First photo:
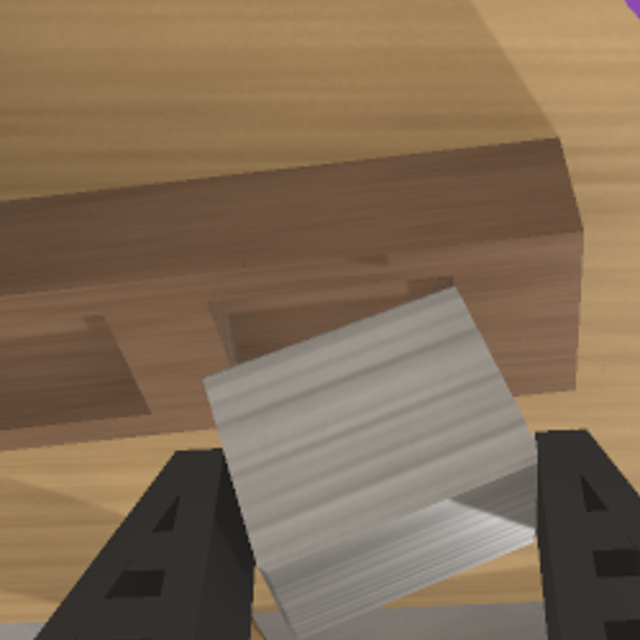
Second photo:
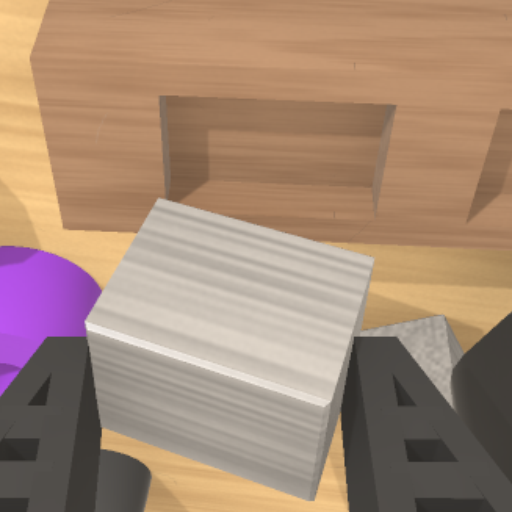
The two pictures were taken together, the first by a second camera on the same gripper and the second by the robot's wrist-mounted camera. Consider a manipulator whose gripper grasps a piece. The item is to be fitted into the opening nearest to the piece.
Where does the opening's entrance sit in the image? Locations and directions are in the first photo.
(341, 344)
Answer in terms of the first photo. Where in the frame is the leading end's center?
(342, 377)
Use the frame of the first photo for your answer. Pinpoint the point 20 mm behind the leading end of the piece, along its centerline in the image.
(408, 545)
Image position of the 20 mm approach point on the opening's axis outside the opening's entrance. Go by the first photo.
(346, 492)
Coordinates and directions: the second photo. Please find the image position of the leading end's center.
(260, 278)
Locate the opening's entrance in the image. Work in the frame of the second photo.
(273, 161)
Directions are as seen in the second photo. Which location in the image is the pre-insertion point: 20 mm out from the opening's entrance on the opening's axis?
(270, 290)
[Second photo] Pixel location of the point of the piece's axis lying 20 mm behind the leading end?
(204, 409)
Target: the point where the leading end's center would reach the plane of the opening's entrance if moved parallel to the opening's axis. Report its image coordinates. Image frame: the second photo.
(263, 209)
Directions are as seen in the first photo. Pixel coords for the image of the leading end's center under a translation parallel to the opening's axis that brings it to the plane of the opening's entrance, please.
(339, 295)
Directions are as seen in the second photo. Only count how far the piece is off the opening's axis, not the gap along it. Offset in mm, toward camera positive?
-10 mm
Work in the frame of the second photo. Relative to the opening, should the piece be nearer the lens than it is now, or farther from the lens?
Nearer
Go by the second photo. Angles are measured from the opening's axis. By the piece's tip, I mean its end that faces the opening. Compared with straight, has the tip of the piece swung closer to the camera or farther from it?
farther
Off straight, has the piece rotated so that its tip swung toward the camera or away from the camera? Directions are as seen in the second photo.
Away from the camera
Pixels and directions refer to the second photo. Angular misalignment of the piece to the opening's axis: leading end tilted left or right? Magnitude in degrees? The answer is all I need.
Right, 16.7°
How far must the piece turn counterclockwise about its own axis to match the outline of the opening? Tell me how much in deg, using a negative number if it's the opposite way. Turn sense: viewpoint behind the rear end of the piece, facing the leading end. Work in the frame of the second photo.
0.0
